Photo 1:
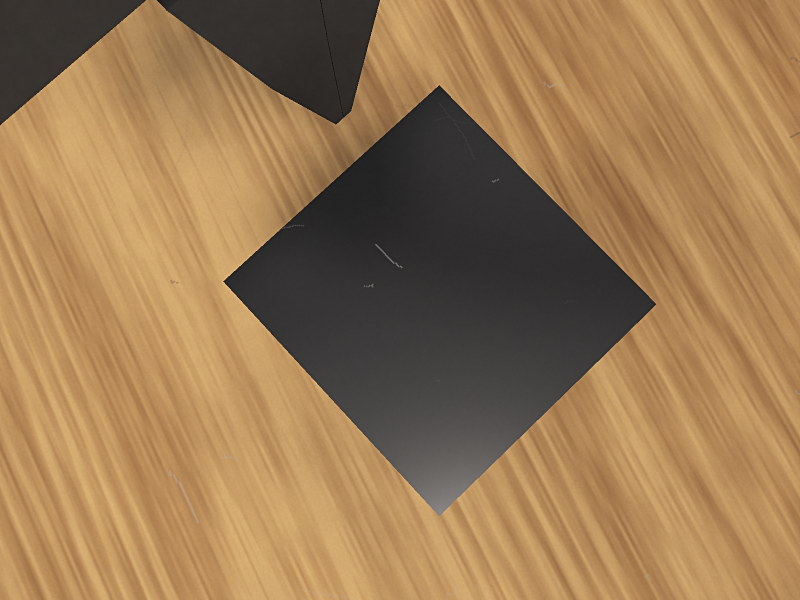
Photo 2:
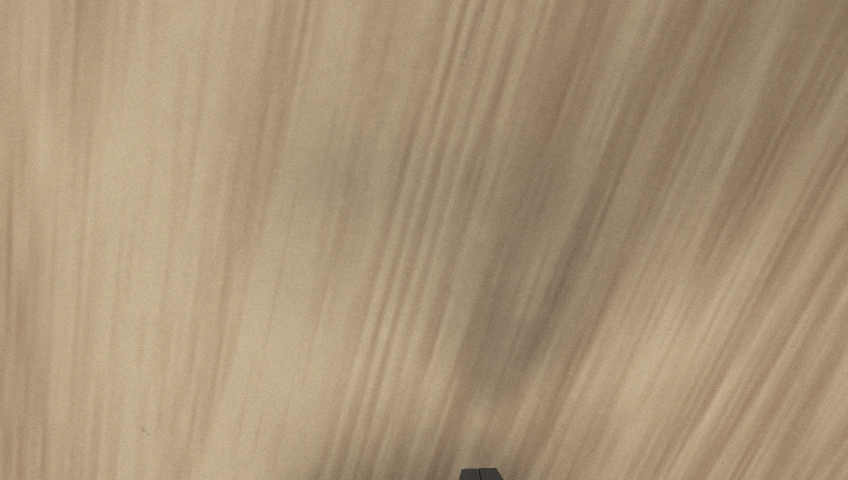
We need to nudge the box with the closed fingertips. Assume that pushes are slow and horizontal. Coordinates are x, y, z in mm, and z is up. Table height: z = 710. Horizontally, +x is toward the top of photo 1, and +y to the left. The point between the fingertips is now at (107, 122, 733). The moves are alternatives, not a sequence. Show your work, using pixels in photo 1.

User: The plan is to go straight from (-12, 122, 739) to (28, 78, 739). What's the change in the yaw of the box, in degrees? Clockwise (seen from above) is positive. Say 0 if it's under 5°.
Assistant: Center of mass: (430, 313)
Path: (320, 511) to (476, 361)
Looking along the push, its line passes 18 mm right of the center of mass.
Pushing on the right turns it counterclockwise.
Answer: -38

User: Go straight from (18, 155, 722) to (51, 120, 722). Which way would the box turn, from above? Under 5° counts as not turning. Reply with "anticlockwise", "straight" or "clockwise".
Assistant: Center of mass: (430, 313)
Path: (220, 396) to (335, 289)
Looking along the push, its line passes 27 mm left of the center of mass.
Pushing on the left turns it clockwise.
Answer: clockwise

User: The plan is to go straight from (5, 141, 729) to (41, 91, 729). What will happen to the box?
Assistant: Center of mass: (430, 313)
Path: (259, 442) to (429, 319)
The line of the push goes through the center of mass.
That leaves almost no lever to turn it.
Answer: It slides along with almost no turn.
